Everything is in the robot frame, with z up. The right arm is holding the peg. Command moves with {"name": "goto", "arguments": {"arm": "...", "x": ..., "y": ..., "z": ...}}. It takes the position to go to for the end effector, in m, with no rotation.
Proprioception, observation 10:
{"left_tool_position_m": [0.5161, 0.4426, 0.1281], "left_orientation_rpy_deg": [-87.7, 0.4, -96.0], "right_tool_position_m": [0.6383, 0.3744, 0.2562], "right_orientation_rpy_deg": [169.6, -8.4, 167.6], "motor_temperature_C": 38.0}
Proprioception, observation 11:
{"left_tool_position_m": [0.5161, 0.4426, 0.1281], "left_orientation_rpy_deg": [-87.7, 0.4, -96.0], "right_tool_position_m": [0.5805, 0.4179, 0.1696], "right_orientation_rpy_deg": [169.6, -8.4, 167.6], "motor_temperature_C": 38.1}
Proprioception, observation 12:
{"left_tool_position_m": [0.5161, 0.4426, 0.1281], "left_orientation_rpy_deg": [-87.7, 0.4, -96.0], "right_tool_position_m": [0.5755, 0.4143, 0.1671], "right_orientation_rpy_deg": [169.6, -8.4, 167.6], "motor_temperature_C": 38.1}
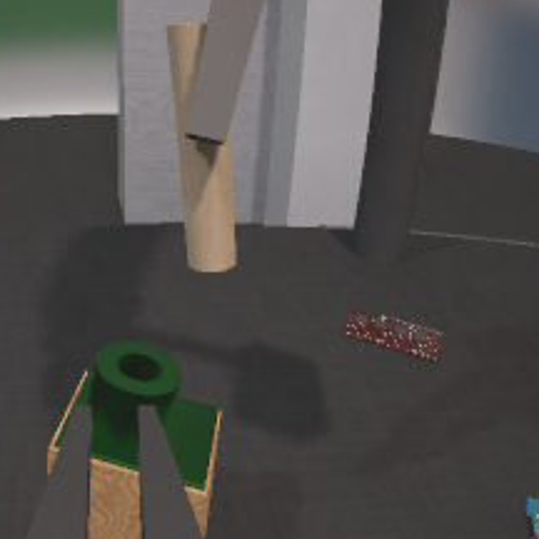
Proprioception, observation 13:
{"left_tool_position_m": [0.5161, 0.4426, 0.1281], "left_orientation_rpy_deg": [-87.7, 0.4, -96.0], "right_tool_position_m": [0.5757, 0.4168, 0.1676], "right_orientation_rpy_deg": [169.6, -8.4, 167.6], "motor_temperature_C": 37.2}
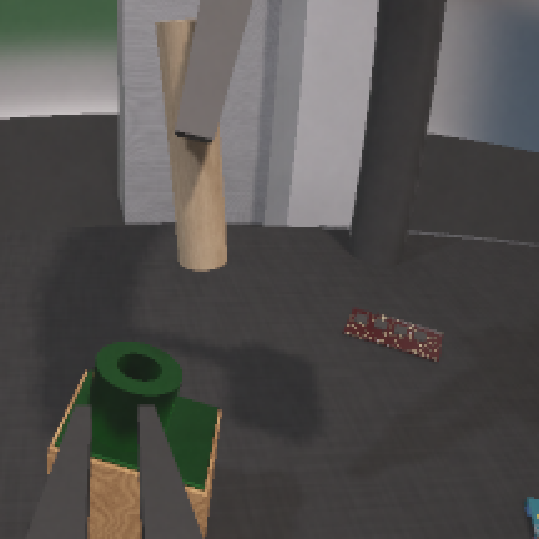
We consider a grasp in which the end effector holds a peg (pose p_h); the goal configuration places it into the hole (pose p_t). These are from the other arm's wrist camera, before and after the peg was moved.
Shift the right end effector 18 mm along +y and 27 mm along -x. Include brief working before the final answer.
Now at [0.5757, 0.4168, 0.1676]
Move by [-0.0270, 0.0180, 0.0000]
x: 0.5757 - 0.0270 = 0.5487
y: 0.4168 + 0.0180 = 0.4348
z: 0.1676 + 0.0000 = 0.1676
Final answer: {"name": "goto", "arguments": {"arm": "right", "x": 0.5487, "y": 0.4348, "z": 0.1676}}
